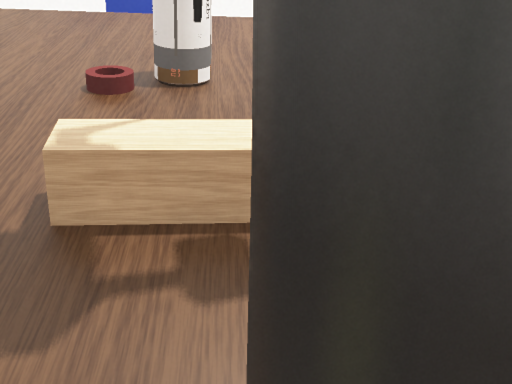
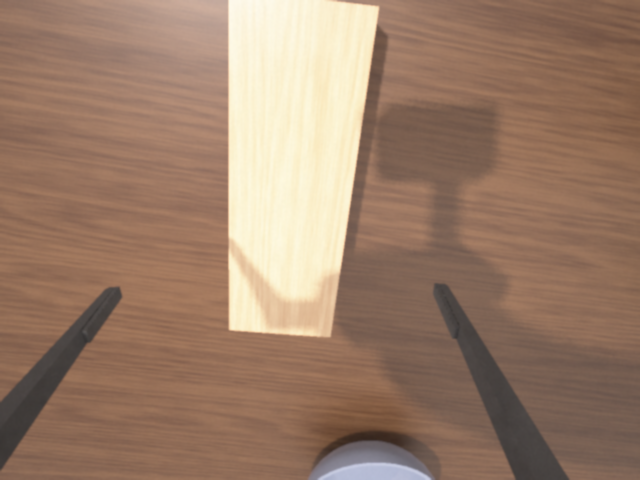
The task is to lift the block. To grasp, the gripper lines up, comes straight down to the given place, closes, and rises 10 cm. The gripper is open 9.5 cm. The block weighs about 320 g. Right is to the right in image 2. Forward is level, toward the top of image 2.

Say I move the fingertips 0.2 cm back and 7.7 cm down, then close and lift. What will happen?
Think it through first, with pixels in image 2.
Open fingertips: (190, 200) and (390, 198)
Their height above the table: 5.9 cm
Way in: clear.
Between the pads: nothing. They close 0.6 cm short of it.
Answer: The fingers miss it, and close on air.

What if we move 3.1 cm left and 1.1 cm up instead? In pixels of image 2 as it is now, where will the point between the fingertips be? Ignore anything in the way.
(163, 313)

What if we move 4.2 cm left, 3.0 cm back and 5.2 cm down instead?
(197, 278)

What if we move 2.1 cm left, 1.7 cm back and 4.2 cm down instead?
(236, 264)

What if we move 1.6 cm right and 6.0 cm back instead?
(328, 421)
